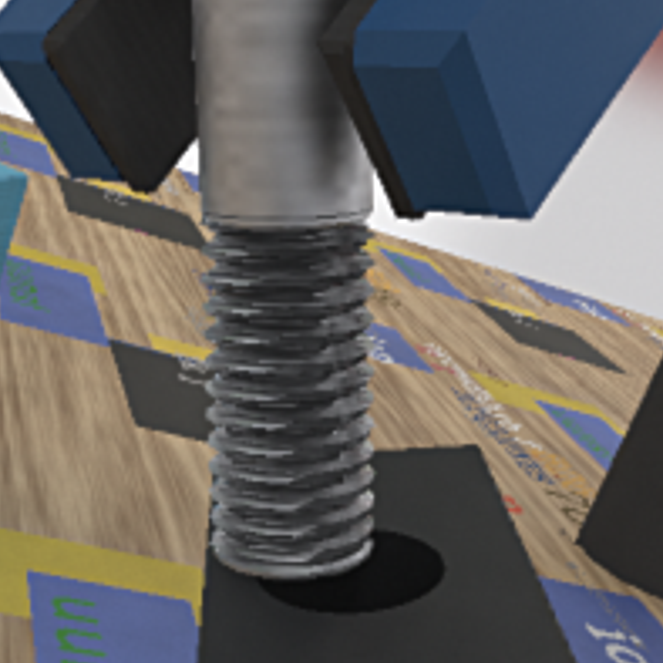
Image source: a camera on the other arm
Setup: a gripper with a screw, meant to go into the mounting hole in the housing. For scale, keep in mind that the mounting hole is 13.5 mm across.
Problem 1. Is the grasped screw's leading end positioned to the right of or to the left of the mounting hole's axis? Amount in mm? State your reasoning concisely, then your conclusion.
Tip at (292, 550), mounting hole at (350, 568)
Gap along the axis ≈ 0.5 mm
Pushed straight in, it lands at (293, 557)
Its miss has a component of 56.5 px to the left
Scale that way ≈ 13.82 px/mm
Offset = 56.5 / 13.82 = 4.1 mm
=> 4.1 mm left
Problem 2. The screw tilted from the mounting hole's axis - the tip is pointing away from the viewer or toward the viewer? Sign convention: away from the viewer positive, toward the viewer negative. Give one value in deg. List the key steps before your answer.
If it were straight, the screw would be seen about 64° from end-on
It's seen about 68° from end-on
Its rear end leans 68 - 64 = 4° away from the viewer, so its tip points toward the viewer
=> -4
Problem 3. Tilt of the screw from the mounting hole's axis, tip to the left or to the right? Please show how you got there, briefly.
Tip at (292, 550)
30 mm back along its center line: (285, 127)
If it were straight, that would be at (268, 130)
The difference has a component of 17.1 px to the right
At about 15.35 px/mm, that's 17.1 / 15.35 = 1.1 mm
Its rear end leans asin(1.1 / 30) = 2° that way, so its tip points to the left
=> Left
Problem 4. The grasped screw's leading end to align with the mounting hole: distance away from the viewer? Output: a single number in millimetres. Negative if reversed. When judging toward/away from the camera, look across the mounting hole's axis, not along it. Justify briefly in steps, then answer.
Tip at (292, 550), mounting hole at (350, 568)
Gap along the axis ≈ 0.5 mm
Pushed straight in, it lands at (293, 557)
Its miss has a component of 14.0 px away from the viewer
Scale that way ≈ 6.12 px/mm
Offset = 14.0 / 6.12 = 2.3 mm
=> -2.3
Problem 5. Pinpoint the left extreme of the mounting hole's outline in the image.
(256, 572)
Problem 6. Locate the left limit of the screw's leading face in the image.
(214, 551)
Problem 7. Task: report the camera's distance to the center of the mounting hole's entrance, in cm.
9.2 cm
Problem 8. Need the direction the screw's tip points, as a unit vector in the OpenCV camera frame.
[0.02, 0.95, 0.31]
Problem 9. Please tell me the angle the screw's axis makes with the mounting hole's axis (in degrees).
4
